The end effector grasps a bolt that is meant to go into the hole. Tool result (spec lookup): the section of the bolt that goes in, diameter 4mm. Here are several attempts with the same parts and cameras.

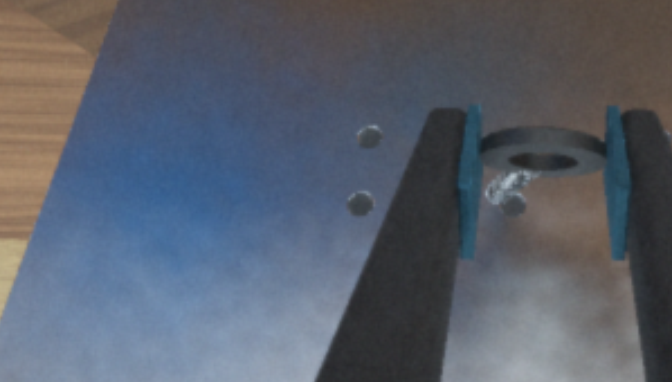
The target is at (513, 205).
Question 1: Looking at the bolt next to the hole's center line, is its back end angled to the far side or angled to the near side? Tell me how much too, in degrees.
near side, 15.4°
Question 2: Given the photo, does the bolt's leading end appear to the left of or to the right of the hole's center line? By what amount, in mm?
left, 3 mm
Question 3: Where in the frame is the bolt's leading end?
(497, 192)
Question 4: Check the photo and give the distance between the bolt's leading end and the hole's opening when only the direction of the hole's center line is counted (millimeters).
5 mm

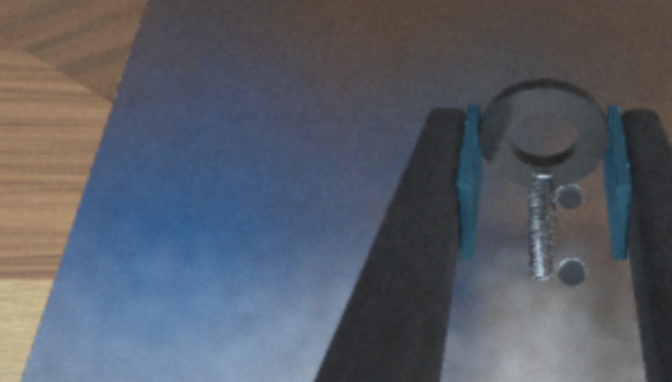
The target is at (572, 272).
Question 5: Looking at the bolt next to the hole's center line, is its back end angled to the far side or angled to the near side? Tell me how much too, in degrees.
far side, 20.3°
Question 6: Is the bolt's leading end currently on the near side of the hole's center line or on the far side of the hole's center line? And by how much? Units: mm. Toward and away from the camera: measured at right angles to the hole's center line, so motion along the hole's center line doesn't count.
0 mm
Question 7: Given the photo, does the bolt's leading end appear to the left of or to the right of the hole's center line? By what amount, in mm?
left, 5 mm
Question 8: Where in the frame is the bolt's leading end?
(541, 271)
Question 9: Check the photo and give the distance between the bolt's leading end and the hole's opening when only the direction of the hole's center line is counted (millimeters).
1 mm

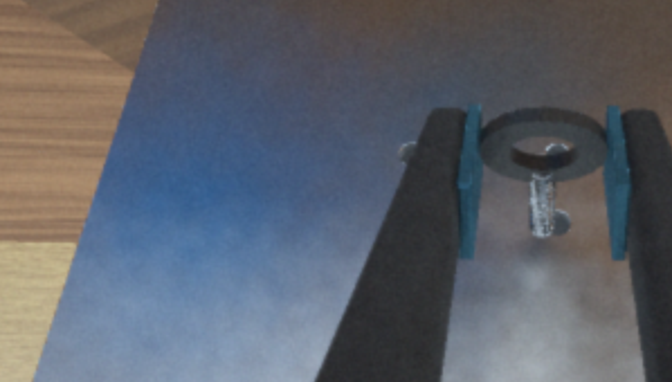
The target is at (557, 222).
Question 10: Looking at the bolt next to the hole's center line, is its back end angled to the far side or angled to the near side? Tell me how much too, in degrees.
0.0°
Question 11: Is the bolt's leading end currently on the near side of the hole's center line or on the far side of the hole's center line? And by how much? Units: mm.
near side, 3 mm
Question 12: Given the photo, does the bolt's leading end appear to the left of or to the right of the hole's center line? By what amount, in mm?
left, 3 mm
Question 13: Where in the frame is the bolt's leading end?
(541, 226)
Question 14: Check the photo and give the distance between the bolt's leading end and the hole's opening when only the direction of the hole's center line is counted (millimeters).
5 mm

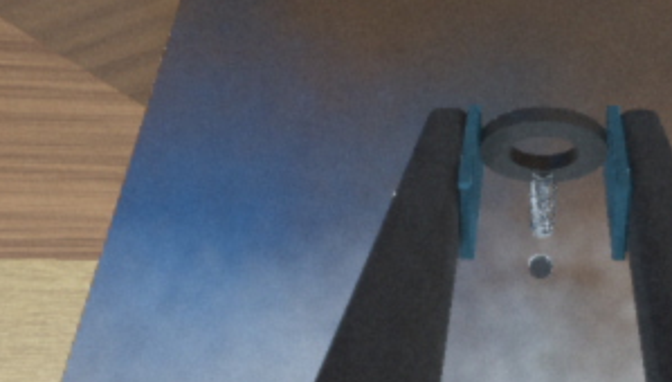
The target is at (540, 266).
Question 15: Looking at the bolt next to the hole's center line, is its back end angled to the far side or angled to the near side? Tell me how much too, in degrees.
0.0°
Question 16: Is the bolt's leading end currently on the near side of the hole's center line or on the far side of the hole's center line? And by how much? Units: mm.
0 mm
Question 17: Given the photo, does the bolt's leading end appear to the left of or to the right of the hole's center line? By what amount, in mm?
0 mm
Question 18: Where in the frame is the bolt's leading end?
(541, 226)
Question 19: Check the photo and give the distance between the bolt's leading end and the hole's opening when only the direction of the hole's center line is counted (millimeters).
18 mm
